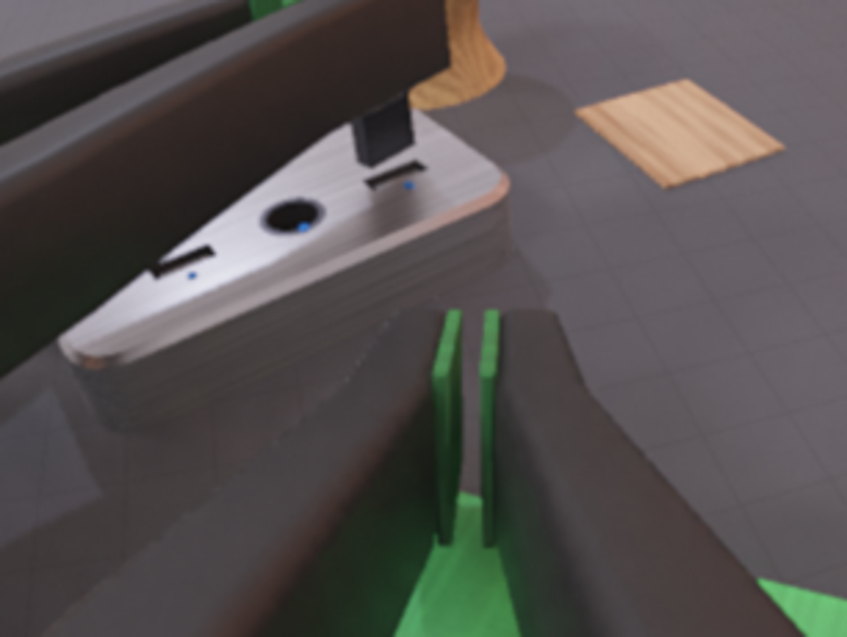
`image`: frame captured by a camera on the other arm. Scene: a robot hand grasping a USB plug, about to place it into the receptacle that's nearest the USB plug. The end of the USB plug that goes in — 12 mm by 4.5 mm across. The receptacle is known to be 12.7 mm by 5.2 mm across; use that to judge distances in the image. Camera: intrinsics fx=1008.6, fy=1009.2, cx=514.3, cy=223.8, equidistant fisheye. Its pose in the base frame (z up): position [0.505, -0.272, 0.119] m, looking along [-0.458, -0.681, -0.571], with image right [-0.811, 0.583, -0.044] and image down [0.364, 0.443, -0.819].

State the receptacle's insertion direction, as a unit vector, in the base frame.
[0.00, 0.00, -1.00]

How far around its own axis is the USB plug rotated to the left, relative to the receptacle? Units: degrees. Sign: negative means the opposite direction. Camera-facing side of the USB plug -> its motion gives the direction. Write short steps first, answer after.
Across its tip, its midline runs from (363, 167) to (409, 142)
Matched to the receptacle, that would run from (359, 165) to (413, 144)
So it's rolled about 13° to the right
Answer: -13

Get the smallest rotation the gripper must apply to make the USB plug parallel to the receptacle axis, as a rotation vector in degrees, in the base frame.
[-3, 0, 0]

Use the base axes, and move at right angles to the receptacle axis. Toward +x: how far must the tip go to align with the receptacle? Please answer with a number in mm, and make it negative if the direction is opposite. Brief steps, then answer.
Move to the right ≈ 1.1 mm, along [-0.90, 0.44, 0.00]
Move further from the camera ≈ -1.0 mm, along [-0.44, -0.90, 0.00]
x: 1.1 × -0.9 + -1.0 × -0.44 = -0.6 mm
Answer: -0.6

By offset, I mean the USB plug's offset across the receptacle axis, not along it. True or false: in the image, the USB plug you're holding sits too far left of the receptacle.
True

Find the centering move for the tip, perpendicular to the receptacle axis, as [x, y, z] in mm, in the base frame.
[-0.6, 1.4, 0.0]

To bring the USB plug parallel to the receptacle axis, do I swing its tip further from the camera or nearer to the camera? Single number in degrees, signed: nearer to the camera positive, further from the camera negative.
-2

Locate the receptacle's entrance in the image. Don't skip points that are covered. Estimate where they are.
(395, 174)

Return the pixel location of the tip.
(386, 154)

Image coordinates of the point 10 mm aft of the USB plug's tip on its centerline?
(379, 108)

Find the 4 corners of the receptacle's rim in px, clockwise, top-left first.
(360, 180), (416, 158), (429, 169), (373, 191)

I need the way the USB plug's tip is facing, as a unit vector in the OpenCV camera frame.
[0.07, 0.84, 0.54]

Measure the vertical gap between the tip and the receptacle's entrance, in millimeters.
4.2 mm

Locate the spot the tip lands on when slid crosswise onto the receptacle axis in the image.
(392, 156)

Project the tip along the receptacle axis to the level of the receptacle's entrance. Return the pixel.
(389, 173)
